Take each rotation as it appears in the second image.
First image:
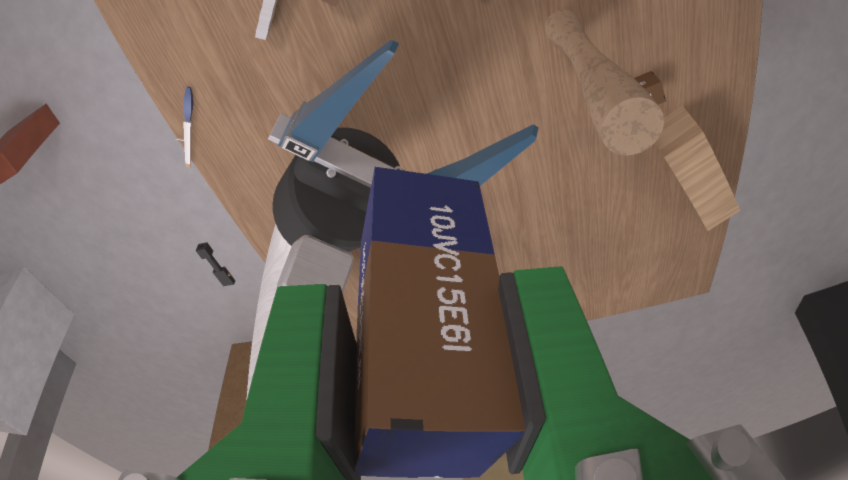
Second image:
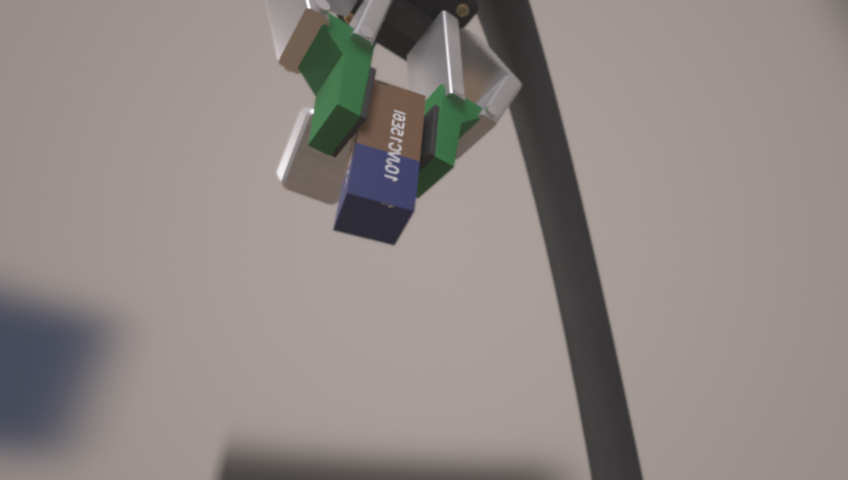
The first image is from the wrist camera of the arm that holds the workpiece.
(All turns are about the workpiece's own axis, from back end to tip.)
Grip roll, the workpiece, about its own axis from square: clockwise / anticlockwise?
anticlockwise
